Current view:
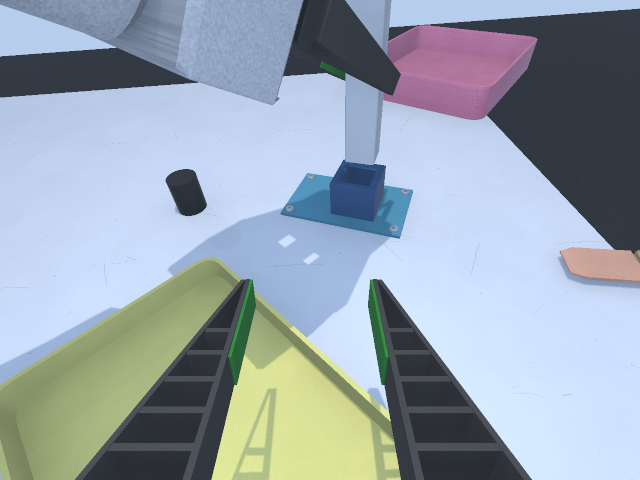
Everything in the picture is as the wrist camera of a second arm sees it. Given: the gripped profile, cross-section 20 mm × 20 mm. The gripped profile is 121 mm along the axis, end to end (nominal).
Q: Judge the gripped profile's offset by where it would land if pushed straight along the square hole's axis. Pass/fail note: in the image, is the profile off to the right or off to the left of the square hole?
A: Off to the right

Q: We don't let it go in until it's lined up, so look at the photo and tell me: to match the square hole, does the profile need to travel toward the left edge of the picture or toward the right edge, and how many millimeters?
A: Toward the left edge, 2 mm

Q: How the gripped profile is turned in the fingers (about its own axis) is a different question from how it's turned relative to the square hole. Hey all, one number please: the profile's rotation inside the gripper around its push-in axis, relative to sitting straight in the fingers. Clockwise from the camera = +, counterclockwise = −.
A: -27°

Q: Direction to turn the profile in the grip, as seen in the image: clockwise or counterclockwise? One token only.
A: clockwise

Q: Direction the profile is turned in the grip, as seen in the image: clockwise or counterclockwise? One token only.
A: counterclockwise
